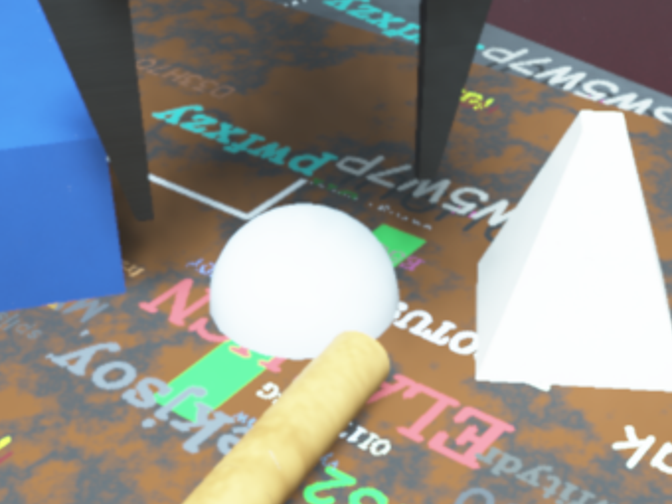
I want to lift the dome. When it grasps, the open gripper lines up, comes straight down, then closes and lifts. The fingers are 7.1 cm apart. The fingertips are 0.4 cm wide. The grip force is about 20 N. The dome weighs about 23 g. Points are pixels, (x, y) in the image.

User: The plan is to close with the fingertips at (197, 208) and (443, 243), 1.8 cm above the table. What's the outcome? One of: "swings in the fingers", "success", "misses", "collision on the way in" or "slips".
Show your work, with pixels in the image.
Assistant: Way in: clear.
The fingers overlap it by 0.7 cm from their tips.
They meet a corner or a slope.
That's too steep for friction to hold.
Answer: slips
